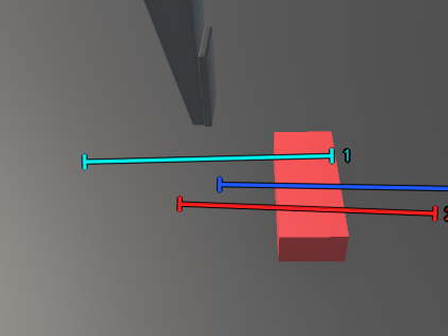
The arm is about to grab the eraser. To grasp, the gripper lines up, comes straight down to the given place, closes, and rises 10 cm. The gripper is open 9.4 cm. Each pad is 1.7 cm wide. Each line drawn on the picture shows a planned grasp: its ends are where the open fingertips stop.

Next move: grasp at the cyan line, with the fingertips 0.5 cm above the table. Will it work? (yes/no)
no
